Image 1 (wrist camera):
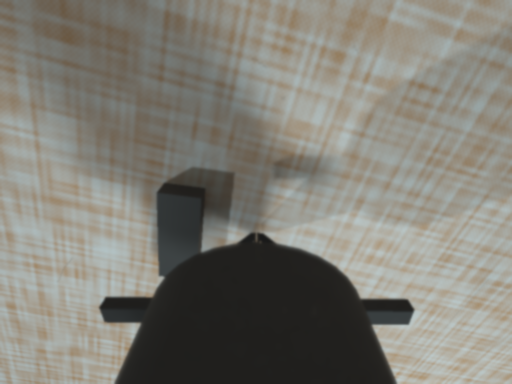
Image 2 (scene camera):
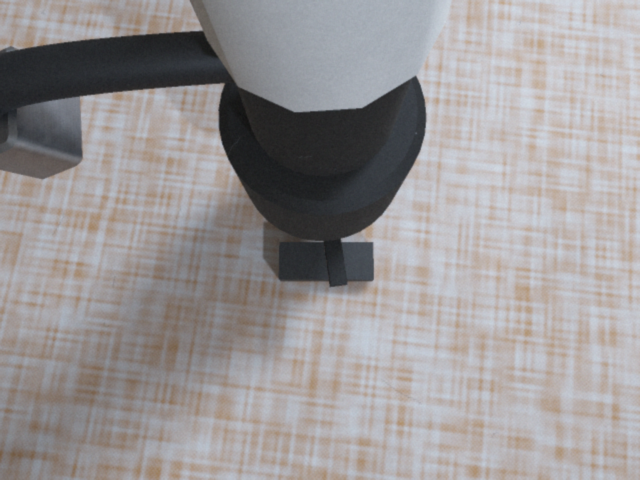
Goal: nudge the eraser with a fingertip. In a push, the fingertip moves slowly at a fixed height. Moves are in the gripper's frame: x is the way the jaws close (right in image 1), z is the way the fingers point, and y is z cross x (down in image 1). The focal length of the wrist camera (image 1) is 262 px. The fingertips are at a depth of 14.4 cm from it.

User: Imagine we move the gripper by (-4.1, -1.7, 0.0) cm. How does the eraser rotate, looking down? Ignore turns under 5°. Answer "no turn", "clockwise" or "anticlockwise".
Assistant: anticlockwise

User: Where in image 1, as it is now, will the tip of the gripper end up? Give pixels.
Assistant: (177, 210)

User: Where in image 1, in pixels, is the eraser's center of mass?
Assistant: (181, 233)

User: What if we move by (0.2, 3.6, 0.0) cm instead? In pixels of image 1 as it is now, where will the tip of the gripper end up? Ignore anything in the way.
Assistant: (259, 285)
